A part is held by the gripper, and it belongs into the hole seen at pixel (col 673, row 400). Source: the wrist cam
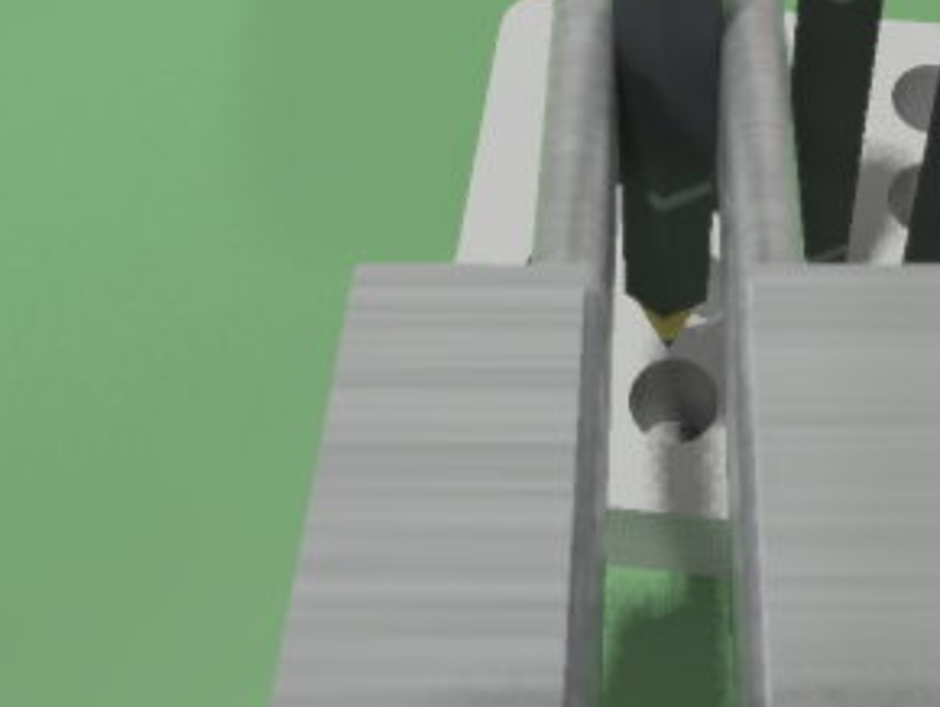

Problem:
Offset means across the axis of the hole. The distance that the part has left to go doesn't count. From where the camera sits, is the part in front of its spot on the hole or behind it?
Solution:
in front
